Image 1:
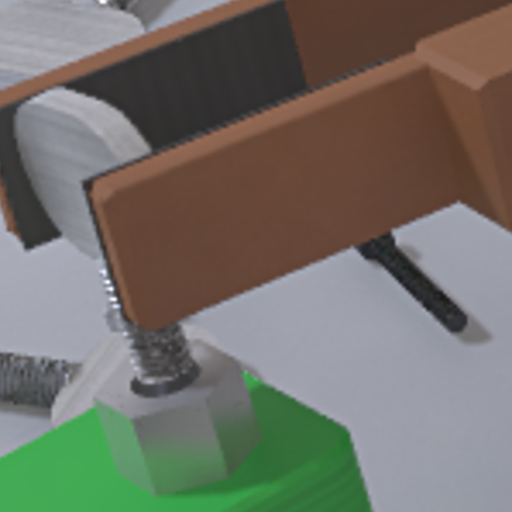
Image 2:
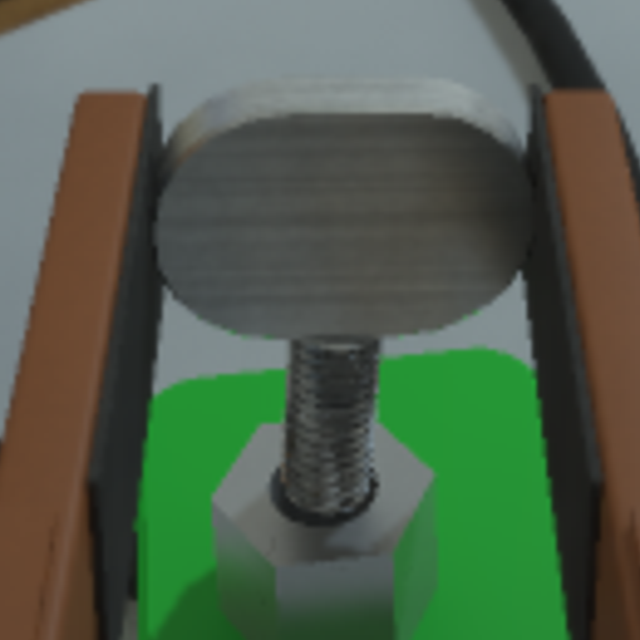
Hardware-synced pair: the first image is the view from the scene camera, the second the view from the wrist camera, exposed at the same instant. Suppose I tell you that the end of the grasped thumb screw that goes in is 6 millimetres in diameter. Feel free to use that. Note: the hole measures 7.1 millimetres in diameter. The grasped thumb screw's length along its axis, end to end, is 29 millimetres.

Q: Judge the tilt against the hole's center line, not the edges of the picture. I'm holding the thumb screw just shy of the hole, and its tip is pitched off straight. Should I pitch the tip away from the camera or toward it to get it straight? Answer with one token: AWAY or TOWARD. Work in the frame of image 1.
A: AWAY

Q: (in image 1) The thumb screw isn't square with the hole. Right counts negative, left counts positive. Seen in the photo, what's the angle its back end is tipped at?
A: 2°

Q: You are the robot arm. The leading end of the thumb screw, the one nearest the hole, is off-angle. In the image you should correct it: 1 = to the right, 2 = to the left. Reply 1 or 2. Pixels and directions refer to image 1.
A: 2
